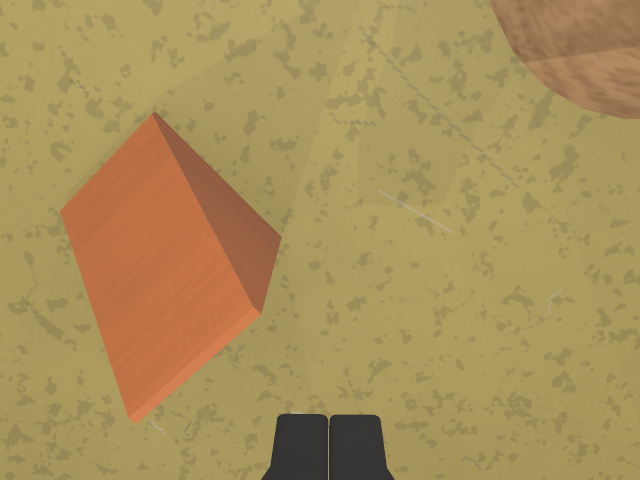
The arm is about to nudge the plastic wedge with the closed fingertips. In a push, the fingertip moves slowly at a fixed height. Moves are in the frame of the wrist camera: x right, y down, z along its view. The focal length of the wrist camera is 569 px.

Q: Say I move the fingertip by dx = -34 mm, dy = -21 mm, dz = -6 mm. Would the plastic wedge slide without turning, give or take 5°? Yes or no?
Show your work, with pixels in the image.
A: The push goes from (328, 449) to (157, 356).
In the image, it goes mostly left.
The center of mass is at (176, 260). Projected to the push's height, it's at (143, 305).
The push's line passes below the center of mass.
Pushing left, below the center of mass, turns it clockwise.
Answer: No

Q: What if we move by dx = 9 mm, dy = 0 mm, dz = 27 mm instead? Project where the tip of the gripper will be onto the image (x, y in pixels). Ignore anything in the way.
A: (362, 410)

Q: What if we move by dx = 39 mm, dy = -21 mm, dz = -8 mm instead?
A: (532, 357)

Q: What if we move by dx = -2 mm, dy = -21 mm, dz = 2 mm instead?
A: (317, 343)

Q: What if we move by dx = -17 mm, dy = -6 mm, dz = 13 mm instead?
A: (255, 401)
